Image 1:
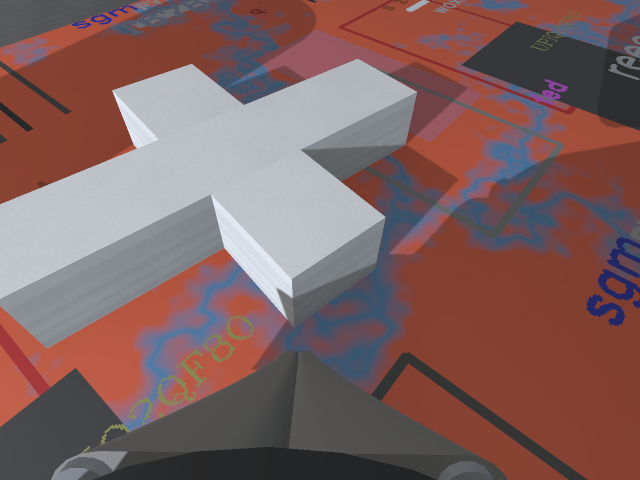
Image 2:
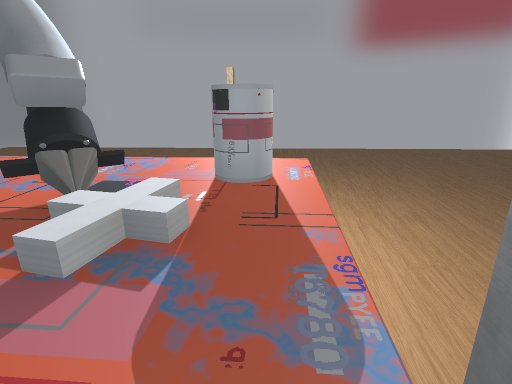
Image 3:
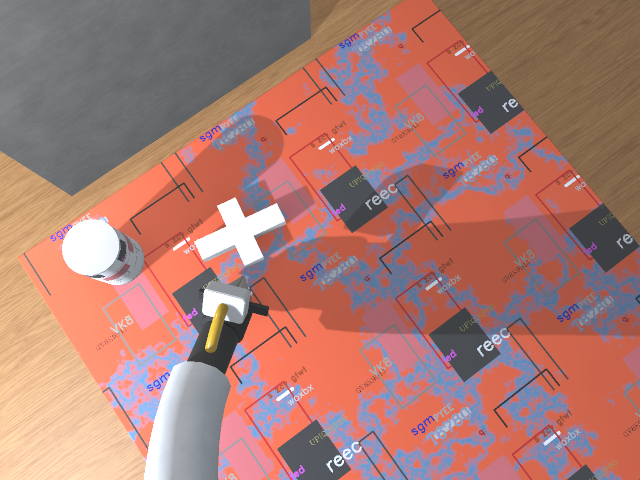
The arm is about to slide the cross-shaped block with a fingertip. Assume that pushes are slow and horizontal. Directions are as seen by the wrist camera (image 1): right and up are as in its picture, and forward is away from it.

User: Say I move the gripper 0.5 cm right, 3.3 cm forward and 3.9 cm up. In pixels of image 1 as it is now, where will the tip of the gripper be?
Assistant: (321, 210)

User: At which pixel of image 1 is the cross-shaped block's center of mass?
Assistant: (234, 173)

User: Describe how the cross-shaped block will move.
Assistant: It slides, and turns counterclockwise by about 20° (seen from above).

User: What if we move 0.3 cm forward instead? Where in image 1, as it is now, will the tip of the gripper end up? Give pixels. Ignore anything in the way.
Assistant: (299, 376)
